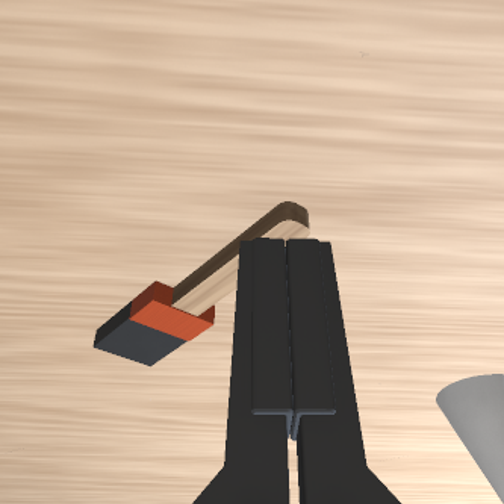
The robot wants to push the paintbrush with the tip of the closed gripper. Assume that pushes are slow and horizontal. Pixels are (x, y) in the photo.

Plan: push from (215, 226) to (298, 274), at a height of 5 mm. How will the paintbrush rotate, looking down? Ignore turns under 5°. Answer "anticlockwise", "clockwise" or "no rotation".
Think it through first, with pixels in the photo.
In the photo, it goes mostly right.
The center of mass is at (184, 302).
The push's line passes above the center of mass.
Pushing right, above the center of mass, turns it clockwise.
Answer: clockwise
